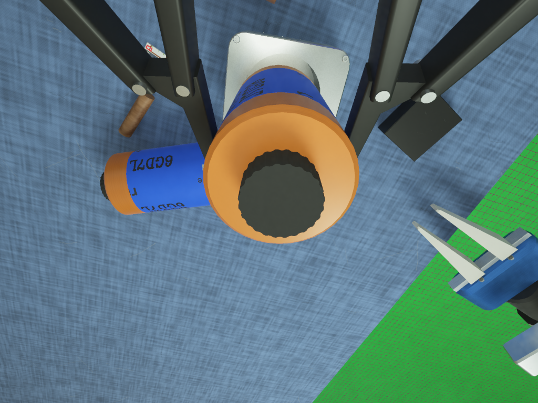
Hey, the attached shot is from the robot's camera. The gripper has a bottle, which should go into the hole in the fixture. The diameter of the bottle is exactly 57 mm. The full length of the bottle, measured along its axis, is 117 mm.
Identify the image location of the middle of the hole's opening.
[281, 96]

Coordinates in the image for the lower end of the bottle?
[277, 111]

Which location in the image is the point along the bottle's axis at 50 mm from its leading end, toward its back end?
[278, 136]

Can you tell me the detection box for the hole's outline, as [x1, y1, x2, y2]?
[242, 53, 320, 134]

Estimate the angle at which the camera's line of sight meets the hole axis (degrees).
12°

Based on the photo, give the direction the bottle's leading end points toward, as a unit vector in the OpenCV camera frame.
[0.02, -0.52, 0.85]

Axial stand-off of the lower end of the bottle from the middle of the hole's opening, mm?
Hard to tell when looking along the axis: roughly 22 to 46 mm. A side view would help.

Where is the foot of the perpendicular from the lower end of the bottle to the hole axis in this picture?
[282, 106]

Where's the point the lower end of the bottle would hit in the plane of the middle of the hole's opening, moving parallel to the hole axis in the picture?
[276, 101]

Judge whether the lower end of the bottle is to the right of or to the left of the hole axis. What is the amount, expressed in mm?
left, 3.3 mm

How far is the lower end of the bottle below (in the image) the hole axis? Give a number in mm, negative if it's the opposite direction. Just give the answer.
+3.1

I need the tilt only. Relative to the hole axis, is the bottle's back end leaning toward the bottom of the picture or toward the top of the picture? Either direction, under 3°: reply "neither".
neither

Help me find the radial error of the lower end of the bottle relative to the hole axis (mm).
4.5 mm
